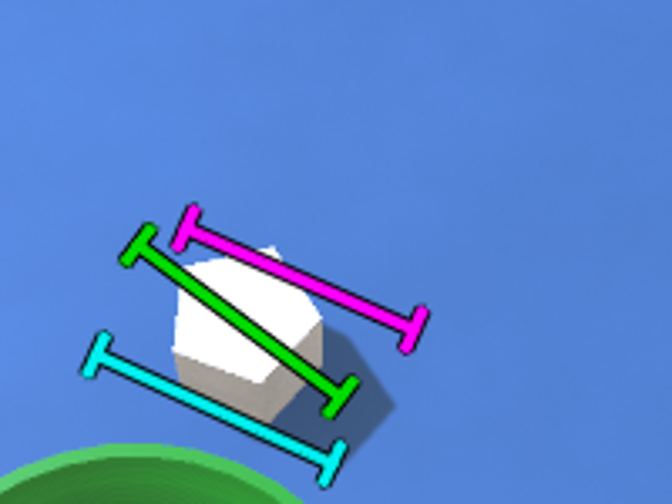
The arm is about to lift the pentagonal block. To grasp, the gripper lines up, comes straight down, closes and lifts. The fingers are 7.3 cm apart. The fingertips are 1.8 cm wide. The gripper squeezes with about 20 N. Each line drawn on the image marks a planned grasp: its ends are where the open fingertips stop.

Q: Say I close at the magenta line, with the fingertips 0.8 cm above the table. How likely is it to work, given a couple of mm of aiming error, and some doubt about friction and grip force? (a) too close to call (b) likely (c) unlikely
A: c
